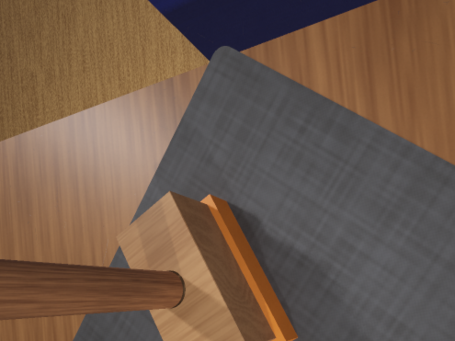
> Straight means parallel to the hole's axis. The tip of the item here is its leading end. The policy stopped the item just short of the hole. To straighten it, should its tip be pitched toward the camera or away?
Its tip should be pitched toward the camera.
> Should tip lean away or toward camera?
toward
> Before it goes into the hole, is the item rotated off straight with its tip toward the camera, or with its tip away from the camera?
It's rotated with its tip away from the camera.
